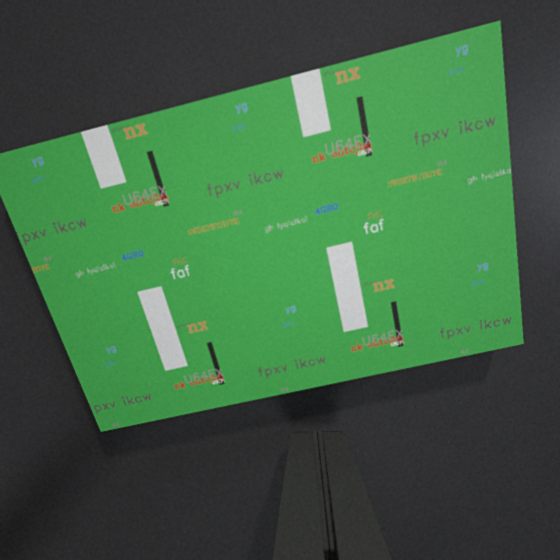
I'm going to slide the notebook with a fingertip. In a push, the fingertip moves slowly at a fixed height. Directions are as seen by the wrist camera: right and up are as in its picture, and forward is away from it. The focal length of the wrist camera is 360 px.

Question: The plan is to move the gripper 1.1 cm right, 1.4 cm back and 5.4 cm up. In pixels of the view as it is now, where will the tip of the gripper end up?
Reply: (354, 290)

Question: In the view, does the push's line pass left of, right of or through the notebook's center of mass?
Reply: Right of it

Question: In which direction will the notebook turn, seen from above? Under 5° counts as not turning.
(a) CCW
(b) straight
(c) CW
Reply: a
